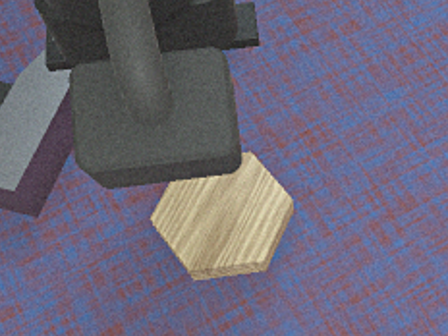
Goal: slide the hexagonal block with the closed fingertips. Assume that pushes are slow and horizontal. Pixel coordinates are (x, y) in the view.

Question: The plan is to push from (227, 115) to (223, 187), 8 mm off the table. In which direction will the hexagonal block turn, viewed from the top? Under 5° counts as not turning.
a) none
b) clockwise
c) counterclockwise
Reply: a
